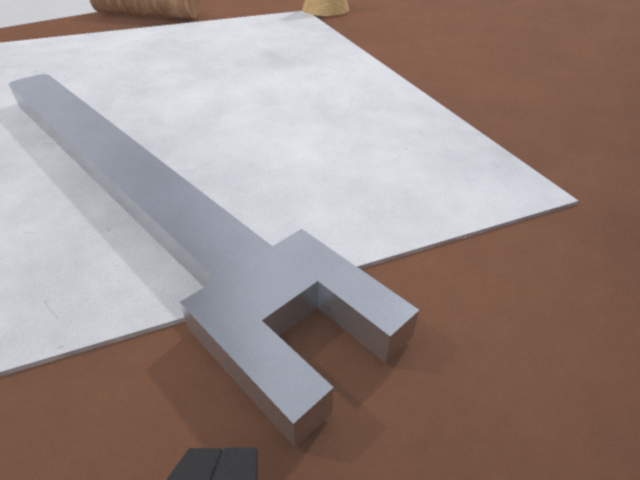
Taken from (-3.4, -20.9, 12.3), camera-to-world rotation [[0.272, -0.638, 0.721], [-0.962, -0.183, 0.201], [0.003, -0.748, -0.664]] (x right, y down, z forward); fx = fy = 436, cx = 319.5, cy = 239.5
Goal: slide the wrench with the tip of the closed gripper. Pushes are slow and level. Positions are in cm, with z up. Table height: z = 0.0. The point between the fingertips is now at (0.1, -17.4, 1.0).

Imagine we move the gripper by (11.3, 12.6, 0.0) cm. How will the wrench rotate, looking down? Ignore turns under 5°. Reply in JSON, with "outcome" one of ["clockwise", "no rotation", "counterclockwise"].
{"outcome": "no rotation"}

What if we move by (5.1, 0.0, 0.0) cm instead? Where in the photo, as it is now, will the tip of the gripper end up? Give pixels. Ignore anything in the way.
(289, 310)

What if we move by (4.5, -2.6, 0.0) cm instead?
(363, 342)

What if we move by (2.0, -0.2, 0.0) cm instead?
(259, 396)
